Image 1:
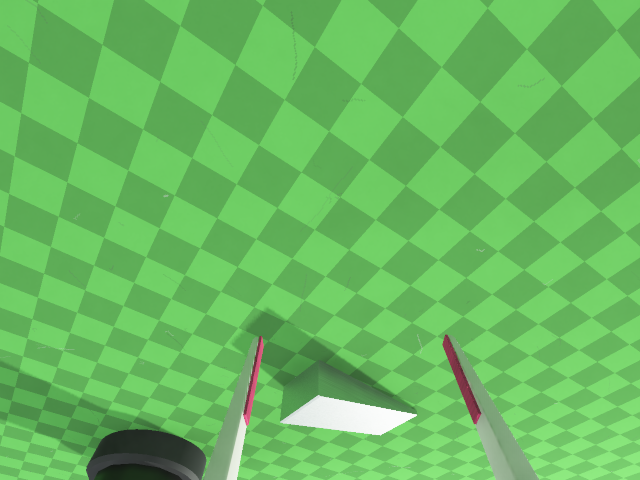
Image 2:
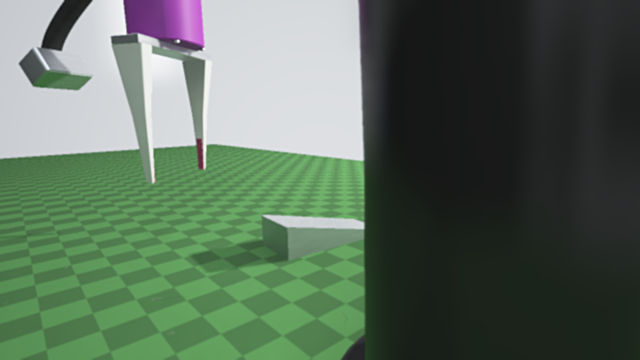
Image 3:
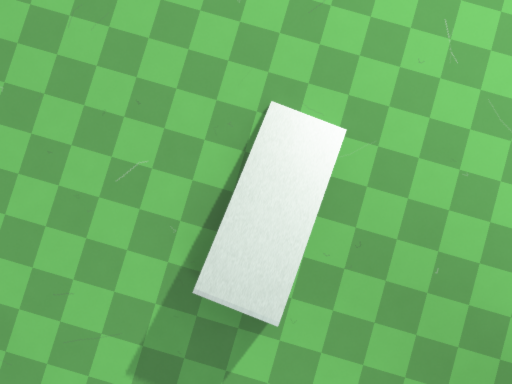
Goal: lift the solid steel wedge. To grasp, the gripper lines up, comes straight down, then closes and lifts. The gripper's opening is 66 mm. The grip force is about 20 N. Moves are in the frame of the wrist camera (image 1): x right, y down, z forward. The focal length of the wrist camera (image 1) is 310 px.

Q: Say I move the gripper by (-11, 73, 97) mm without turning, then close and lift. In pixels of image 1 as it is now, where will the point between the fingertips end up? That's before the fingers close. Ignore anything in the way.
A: (320, 401)

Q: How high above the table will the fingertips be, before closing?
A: 7 mm

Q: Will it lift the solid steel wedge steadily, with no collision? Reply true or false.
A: false

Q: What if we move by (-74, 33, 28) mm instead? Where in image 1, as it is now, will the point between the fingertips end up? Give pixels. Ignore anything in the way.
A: (184, 393)

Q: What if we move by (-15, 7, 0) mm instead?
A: (313, 358)

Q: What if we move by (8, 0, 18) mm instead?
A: (367, 327)
